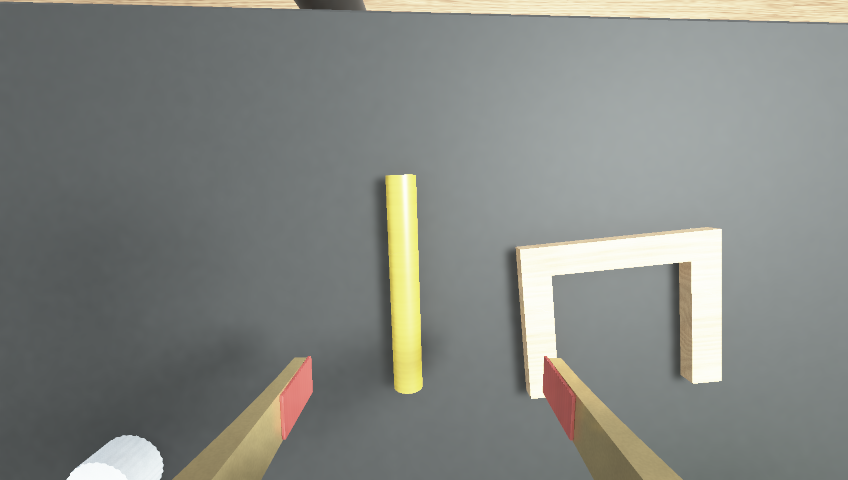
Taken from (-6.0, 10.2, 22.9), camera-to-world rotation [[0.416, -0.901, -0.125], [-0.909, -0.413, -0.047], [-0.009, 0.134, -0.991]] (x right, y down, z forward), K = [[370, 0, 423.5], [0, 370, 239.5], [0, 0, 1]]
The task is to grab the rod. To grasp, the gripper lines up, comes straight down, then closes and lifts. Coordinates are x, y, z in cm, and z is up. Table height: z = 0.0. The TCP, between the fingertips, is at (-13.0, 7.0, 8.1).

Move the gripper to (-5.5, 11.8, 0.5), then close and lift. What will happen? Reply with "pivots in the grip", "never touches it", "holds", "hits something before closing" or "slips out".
holds

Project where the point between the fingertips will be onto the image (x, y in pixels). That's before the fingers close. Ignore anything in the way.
(406, 170)

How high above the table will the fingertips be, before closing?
0.5 cm
